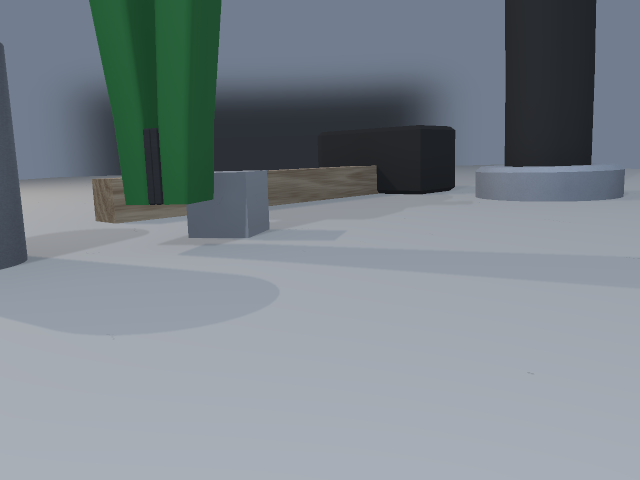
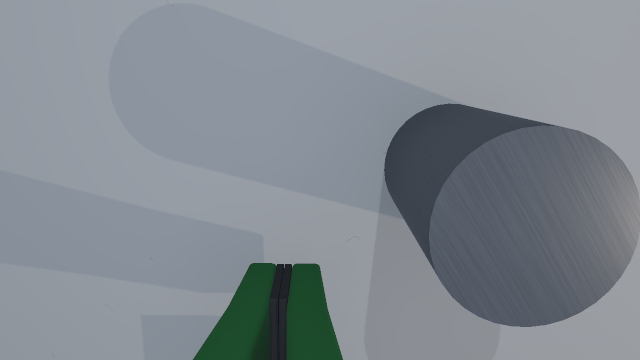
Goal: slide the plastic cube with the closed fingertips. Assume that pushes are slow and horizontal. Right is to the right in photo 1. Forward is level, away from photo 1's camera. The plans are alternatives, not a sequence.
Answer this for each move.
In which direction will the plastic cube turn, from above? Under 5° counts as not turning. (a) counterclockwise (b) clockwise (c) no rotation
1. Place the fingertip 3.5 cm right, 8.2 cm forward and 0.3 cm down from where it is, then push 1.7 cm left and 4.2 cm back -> c
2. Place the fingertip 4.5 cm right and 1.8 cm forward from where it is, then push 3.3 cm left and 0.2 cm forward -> b
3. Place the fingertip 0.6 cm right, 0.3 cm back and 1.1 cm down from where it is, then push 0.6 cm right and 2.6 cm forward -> c
